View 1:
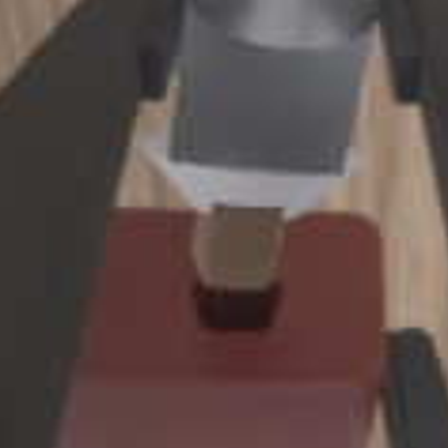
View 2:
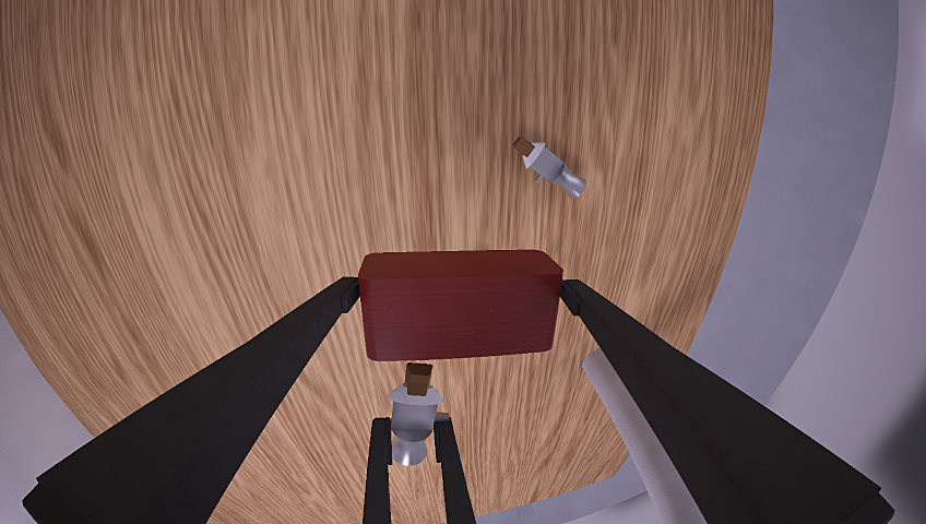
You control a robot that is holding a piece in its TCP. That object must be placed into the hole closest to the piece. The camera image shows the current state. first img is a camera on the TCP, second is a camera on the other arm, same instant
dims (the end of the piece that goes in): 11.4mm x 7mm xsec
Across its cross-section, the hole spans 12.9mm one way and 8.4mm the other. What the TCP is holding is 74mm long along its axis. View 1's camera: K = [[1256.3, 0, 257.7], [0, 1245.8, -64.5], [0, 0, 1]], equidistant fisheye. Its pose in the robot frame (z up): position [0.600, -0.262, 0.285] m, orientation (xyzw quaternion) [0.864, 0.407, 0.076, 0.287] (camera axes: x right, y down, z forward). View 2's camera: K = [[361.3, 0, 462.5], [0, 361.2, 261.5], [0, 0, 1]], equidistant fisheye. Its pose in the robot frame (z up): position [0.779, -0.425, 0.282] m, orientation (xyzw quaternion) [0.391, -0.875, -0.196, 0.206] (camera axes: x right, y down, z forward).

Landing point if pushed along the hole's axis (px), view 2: (418, 345)
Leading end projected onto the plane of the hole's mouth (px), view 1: (236, 312)
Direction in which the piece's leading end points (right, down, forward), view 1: [-0.13, 0.84, 0.52]
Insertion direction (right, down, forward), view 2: [0.02, -0.94, -0.34]
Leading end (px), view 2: (419, 369)
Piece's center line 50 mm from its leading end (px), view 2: (411, 428)
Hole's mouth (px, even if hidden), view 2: (419, 343)
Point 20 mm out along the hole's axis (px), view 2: (420, 381)
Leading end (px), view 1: (234, 270)
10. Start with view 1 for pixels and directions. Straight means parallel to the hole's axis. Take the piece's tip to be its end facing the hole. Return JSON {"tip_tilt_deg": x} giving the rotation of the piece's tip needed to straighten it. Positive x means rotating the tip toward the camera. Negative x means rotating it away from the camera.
{"tip_tilt_deg": -13}
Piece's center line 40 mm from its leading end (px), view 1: (275, 29)
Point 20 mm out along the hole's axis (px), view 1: (232, 230)
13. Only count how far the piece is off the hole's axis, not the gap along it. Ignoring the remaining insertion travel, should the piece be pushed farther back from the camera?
Yes.
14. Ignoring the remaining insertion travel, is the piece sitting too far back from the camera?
No.
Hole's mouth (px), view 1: (235, 303)
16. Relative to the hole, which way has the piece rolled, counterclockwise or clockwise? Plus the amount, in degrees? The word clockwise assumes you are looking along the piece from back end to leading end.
Counterclockwise, 2°
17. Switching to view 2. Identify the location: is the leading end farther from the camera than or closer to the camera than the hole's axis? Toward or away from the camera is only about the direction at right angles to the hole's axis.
Closer
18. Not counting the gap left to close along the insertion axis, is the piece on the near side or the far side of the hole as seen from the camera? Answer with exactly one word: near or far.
near
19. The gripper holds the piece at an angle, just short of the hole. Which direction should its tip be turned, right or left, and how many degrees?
Left, 7 degrees
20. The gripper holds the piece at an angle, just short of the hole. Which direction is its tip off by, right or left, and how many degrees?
Right, 7 degrees
